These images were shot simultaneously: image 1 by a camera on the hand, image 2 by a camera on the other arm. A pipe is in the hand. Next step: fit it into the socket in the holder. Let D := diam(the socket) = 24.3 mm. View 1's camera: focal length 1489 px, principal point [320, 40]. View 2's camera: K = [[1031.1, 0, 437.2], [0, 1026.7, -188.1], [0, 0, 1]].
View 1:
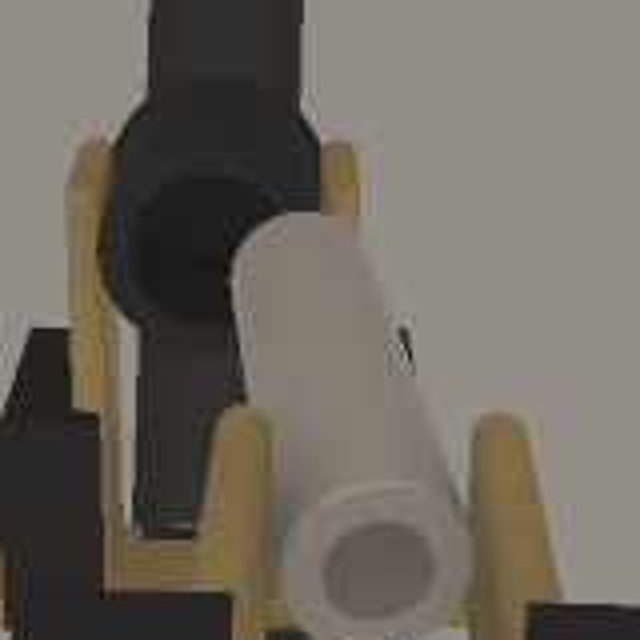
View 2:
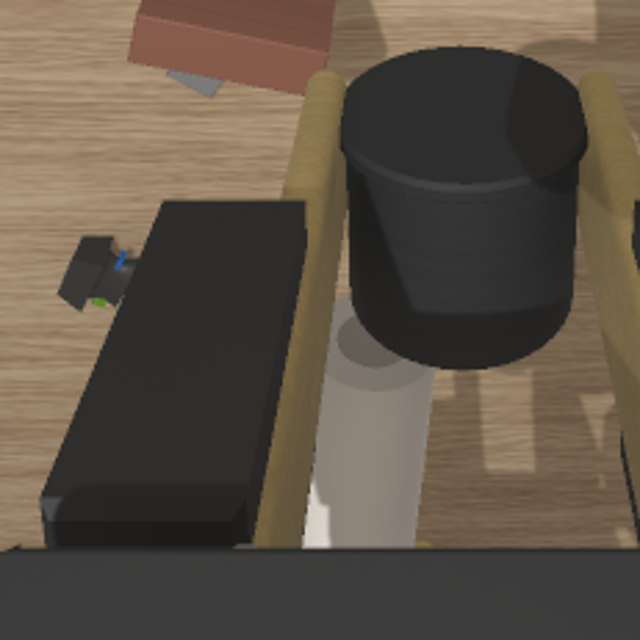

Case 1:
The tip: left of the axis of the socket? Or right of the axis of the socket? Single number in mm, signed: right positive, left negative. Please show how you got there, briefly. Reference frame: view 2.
Tip at [373, 338], socket at [461, 281]
Gap along the axis ≈ 11.9 mm
Pushed straight in, it lands at [372, 275]
Its miss has a component of 88.7 px left
Scale that way ≈ 6.61 px/mm
Offset = 88.7 / 6.61 = 13.4 mm
Final answer: -13.4

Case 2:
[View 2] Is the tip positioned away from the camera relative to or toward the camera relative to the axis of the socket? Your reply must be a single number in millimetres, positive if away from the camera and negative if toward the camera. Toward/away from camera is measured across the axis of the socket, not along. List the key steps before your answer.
View 2: tip at [373, 338], socket at [461, 281]
View 1: tip at [302, 277], socket at [210, 251]
Let g be the gap along the axis, d the offset away from view 2's camera, and s the offset to the right in view 2
s ≈ -13.4 mm
In view 2 it looks 8.3 mm out along the axis: 0.76 g - 0.65 d - 0.03 s = 8.3
In view 1 it looks 2.3 mm out along the axis: 0.41 g - 0.91 d + 0.07 s = 2.3
Solving: g = 12.0 mm, d = 1.8 mm
Final answer: 1.8

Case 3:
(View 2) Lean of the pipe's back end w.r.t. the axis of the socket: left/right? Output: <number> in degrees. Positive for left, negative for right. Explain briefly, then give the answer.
Tip at [373, 338]
30 mm back along its center line: [358, 490]
If it were straight, that would be at [377, 488]
The difference has a component of 18.4 px left
At about 6.14 px/mm, that's 18.4 / 6.14 = 3.0 mm
Its back end leans asin(3.0 / 30) = 6° that way, so its tip points right
Final answer: 6

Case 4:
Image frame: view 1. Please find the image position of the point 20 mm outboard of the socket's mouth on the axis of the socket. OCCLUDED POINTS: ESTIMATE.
[203, 311]

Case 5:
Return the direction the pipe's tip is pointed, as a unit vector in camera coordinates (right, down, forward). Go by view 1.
[-0.13, -0.29, 0.95]

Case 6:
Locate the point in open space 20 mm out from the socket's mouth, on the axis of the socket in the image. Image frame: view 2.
[460, 388]

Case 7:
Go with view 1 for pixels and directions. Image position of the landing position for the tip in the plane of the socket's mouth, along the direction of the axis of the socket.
[300, 243]
